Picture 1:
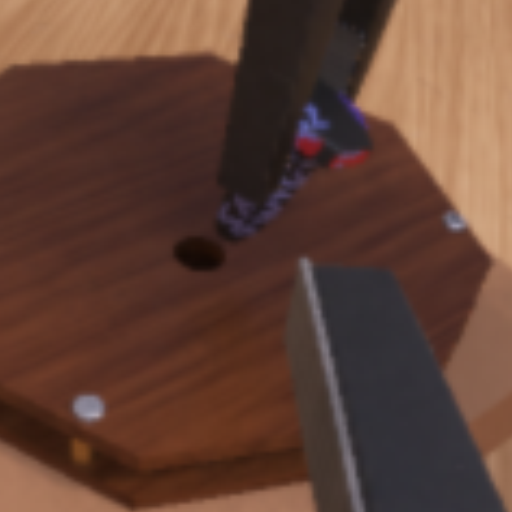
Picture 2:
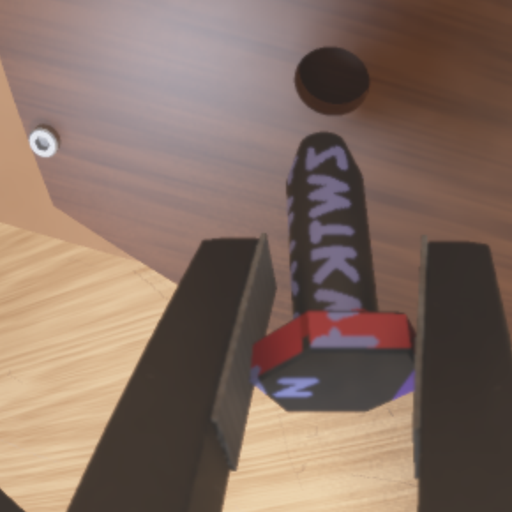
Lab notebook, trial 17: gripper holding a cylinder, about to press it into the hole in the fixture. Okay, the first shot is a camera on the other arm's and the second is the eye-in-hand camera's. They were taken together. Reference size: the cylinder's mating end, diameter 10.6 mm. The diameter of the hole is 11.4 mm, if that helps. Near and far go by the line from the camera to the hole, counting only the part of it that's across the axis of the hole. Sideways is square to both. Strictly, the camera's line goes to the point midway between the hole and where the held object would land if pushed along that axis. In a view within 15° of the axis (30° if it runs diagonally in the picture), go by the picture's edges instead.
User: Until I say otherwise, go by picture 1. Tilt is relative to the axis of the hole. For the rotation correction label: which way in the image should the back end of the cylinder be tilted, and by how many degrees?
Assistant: Left, 24°
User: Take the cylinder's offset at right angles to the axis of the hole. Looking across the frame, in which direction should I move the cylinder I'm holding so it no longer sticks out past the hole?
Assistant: To the left.
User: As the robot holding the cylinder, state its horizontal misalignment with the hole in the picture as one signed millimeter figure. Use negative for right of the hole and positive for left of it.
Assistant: -5 mm
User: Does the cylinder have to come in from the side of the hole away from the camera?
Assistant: No
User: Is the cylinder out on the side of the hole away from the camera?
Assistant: No
